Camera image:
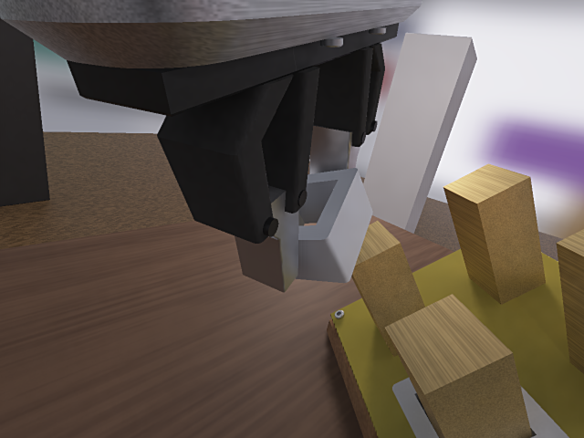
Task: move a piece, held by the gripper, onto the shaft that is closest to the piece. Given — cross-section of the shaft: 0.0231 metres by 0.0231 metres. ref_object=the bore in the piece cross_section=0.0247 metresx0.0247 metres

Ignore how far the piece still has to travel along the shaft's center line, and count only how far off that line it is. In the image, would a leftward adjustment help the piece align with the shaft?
No

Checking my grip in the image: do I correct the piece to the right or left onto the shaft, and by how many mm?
Right, 17.4 mm

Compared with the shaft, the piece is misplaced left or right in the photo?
Left

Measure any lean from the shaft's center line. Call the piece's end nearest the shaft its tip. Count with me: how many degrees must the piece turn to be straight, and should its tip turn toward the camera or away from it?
9 degrees, toward the camera.

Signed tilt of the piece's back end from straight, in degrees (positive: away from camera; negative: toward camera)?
-9°

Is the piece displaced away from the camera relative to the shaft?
No
